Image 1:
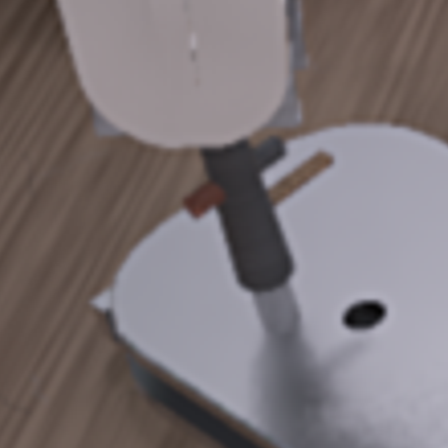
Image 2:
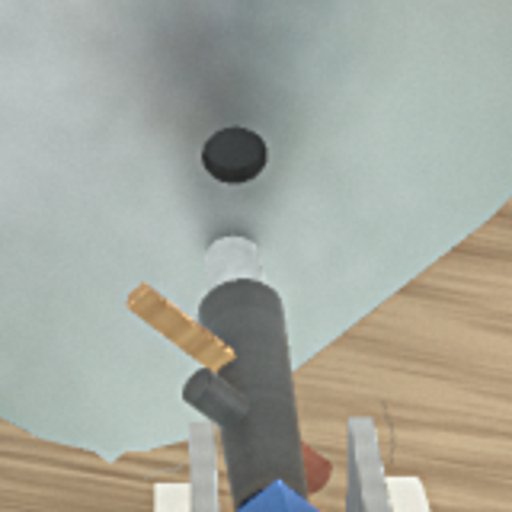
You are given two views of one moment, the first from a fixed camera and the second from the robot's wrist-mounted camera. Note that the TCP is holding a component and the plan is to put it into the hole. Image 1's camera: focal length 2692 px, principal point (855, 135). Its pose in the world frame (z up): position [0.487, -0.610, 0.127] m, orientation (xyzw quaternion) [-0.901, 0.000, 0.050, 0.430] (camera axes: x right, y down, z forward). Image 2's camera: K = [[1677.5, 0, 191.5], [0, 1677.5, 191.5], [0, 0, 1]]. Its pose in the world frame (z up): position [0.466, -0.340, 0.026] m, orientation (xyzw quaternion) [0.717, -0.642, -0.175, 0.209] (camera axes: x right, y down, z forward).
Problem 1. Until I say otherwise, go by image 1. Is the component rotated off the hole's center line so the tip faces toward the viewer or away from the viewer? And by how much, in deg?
Away, 3°
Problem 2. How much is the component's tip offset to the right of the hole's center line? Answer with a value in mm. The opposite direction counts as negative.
-10
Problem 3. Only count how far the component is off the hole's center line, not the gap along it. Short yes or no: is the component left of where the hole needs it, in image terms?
Yes
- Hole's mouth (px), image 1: (364, 315)
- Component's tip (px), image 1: (281, 320)
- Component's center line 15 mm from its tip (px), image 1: (254, 237)
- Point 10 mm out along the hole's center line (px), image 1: (348, 257)
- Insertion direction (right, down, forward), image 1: [0.09, 0.78, 0.62]
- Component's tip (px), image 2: (231, 258)
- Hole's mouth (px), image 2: (234, 155)
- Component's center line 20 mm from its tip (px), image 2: (253, 391)
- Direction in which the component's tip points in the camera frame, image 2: [-0.07, -0.53, 0.85]
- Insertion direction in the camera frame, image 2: [-0.02, -0.52, 0.85]
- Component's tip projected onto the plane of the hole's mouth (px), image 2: (231, 254)
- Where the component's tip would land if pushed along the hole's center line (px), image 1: (282, 324)
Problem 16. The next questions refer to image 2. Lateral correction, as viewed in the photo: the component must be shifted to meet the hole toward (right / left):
Right
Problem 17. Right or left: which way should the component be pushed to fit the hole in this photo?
It should be pushed to the right.
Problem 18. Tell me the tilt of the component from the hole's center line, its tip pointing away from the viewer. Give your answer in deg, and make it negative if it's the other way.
0
